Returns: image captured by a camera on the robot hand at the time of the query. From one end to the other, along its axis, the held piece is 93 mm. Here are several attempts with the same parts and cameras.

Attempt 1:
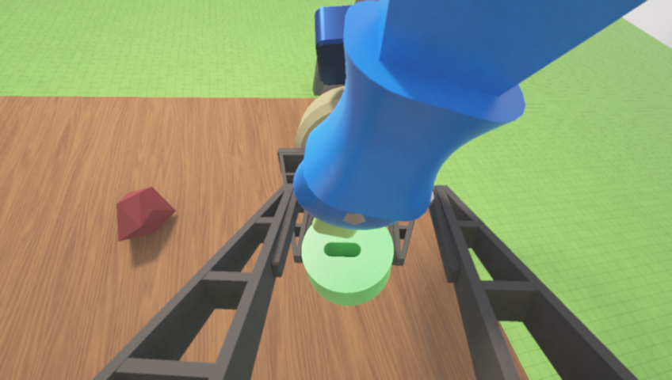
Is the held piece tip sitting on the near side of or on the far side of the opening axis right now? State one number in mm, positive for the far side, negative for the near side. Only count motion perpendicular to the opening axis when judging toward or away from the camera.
-7

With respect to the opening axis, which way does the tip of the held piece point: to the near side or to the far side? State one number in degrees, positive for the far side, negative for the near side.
3.4

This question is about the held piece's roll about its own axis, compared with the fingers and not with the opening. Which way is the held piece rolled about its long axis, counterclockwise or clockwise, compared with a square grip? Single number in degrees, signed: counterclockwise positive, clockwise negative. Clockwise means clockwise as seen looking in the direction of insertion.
0.0

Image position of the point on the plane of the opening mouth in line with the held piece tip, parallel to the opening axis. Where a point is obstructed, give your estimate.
(338, 263)

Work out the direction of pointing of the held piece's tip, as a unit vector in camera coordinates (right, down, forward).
[-0.28, 0.55, 0.79]

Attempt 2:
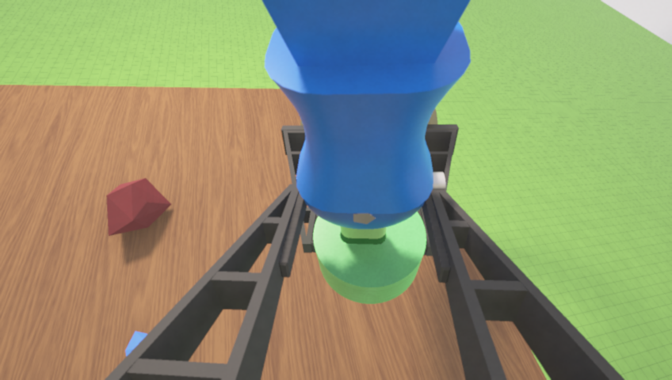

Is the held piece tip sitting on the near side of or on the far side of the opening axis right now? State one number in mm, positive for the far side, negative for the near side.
0

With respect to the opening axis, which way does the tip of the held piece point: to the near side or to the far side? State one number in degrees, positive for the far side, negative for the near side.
0.0

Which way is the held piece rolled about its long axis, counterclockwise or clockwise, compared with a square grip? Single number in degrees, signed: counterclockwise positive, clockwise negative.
0.0

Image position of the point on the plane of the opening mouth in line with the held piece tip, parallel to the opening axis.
(363, 235)

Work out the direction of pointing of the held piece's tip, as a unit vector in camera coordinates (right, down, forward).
[0.06, 0.59, 0.80]

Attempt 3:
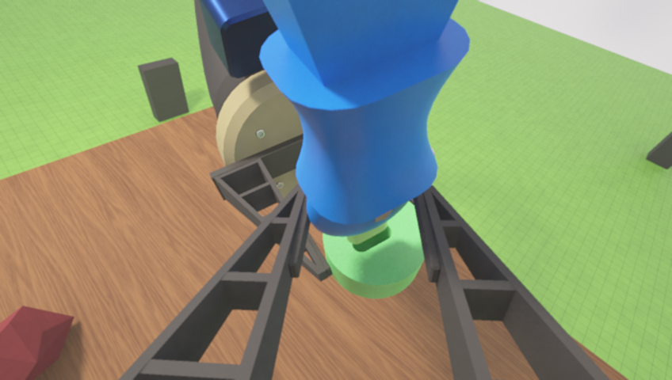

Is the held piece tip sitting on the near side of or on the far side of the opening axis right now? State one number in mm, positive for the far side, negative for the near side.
-2

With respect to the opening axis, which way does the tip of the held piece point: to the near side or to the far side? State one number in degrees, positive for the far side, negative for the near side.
-1.8

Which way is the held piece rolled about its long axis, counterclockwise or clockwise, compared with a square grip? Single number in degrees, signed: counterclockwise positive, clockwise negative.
31.7

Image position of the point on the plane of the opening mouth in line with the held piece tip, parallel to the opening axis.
(365, 242)

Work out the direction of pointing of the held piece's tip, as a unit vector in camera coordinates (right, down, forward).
[0.09, 0.58, 0.81]

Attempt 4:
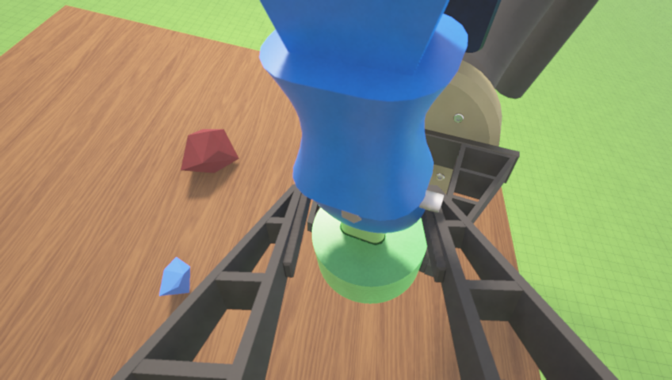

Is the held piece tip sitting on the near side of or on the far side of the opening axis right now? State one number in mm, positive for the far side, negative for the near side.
0

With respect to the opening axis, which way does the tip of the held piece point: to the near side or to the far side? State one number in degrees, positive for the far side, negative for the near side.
-0.1

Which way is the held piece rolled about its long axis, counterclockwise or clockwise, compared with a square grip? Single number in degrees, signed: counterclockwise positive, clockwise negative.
-20.5

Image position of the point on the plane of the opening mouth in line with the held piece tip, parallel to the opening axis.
(362, 231)

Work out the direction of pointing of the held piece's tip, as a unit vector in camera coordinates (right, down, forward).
[0.07, 0.59, 0.80]

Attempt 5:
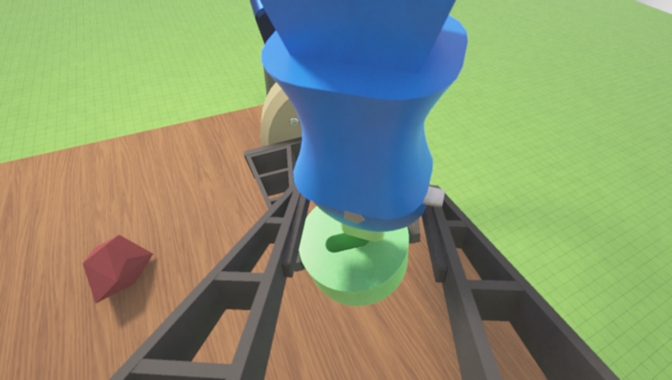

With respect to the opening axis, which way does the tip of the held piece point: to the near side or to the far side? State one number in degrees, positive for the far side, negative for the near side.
-0.3

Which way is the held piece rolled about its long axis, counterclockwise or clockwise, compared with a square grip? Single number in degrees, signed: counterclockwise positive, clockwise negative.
-15.8

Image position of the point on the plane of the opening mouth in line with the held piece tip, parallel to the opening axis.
(363, 237)

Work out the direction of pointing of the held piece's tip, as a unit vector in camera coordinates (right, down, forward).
[0.06, 0.59, 0.80]

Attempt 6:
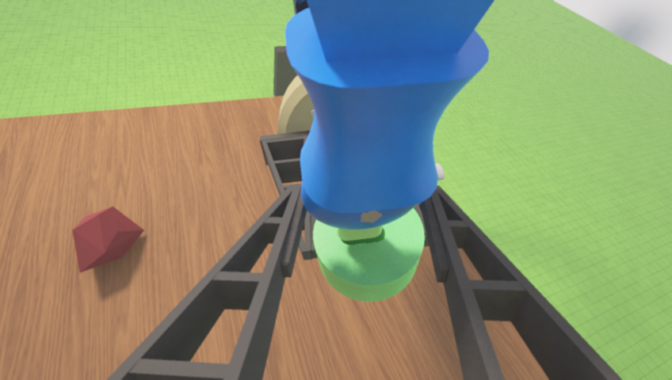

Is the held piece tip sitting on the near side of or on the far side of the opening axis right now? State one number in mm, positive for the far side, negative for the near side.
-1

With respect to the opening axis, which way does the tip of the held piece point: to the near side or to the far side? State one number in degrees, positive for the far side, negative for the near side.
-1.6

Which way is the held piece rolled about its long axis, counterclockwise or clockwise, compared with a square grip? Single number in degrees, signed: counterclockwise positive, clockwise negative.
11.5

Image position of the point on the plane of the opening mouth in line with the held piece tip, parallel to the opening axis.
(359, 238)

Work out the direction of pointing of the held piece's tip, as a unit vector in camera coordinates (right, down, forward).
[-0.01, 0.61, 0.79]

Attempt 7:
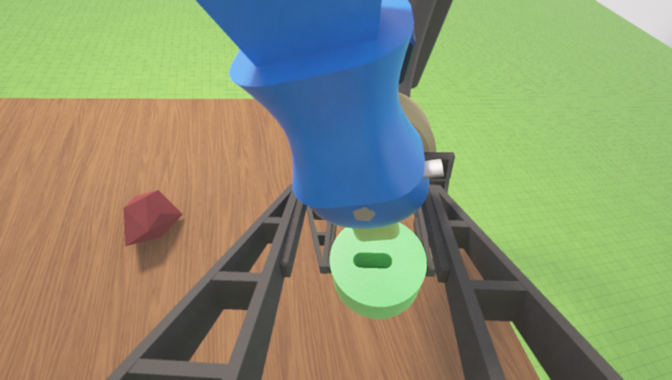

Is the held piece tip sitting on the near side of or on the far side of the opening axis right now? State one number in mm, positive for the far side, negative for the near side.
-2

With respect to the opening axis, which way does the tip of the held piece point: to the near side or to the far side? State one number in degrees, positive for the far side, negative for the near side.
-3.6

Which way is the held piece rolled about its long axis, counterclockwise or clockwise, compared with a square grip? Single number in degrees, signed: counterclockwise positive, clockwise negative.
-0.5

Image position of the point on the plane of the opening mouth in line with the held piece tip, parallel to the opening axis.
(374, 266)

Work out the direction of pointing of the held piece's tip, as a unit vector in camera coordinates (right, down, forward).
[0.25, 0.64, 0.72]

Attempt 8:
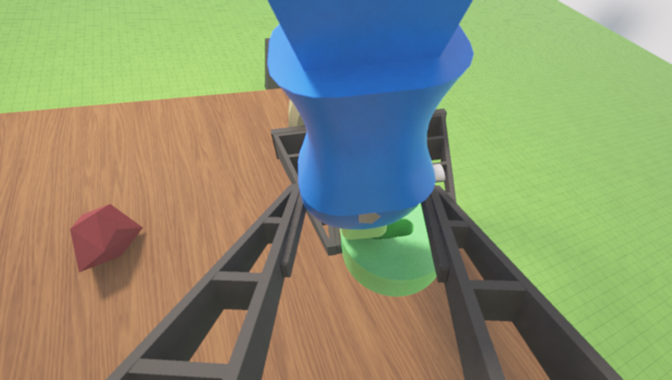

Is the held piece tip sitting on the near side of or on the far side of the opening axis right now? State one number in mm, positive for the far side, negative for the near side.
-3

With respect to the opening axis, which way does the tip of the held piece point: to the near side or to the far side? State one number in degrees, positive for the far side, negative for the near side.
-1.1

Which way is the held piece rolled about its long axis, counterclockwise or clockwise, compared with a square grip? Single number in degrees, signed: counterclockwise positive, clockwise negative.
8.1

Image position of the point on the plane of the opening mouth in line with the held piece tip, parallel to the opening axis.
(363, 233)

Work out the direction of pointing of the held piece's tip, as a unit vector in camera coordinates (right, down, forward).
[0.06, 0.59, 0.80]
